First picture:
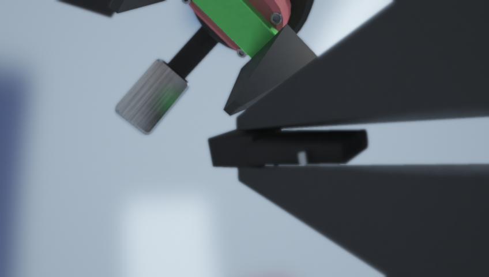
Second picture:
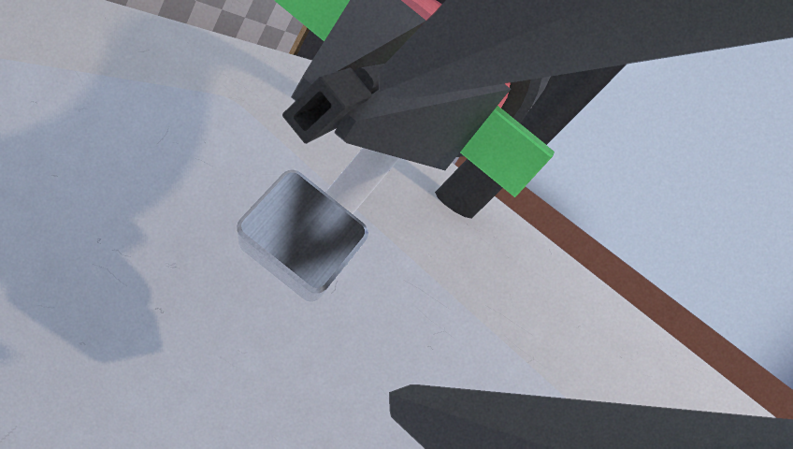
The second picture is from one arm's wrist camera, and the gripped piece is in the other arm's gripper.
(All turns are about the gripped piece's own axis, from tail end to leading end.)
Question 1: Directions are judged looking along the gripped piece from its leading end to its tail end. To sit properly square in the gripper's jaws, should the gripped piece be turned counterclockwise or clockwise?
counterclockwise
